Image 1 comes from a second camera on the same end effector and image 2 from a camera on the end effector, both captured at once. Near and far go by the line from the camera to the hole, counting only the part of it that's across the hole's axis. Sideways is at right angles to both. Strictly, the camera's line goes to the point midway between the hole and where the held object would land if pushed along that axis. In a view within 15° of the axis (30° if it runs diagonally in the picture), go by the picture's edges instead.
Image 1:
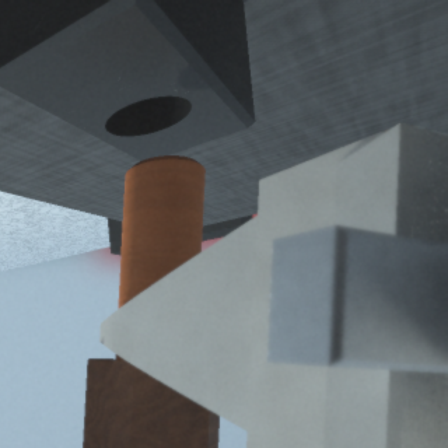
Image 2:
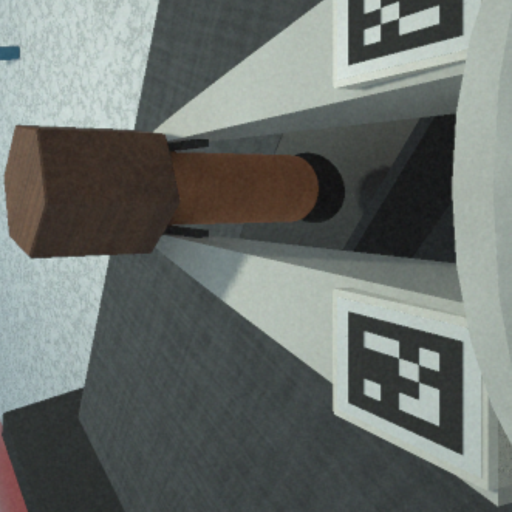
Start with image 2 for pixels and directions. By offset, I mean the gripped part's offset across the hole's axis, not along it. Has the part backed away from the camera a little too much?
No

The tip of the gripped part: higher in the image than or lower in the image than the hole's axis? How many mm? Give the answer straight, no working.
Higher, 1.0 mm

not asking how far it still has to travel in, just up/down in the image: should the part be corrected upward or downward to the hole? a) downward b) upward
a

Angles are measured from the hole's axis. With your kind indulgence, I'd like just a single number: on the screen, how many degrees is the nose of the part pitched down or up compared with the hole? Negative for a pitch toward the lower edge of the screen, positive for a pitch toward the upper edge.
-9°
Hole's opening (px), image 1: [147, 118]
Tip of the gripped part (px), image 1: [164, 168]
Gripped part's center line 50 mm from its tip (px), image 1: [155, 350]
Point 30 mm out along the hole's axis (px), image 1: [156, 219]
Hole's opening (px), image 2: [308, 187]
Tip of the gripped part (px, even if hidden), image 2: [291, 188]
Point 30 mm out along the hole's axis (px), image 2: [240, 201]
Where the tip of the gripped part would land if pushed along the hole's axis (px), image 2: [333, 179]
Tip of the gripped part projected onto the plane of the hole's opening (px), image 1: [158, 101]

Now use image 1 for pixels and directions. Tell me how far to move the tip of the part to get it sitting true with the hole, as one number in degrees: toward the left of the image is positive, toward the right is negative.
8°

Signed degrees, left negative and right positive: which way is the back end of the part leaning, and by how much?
-8°
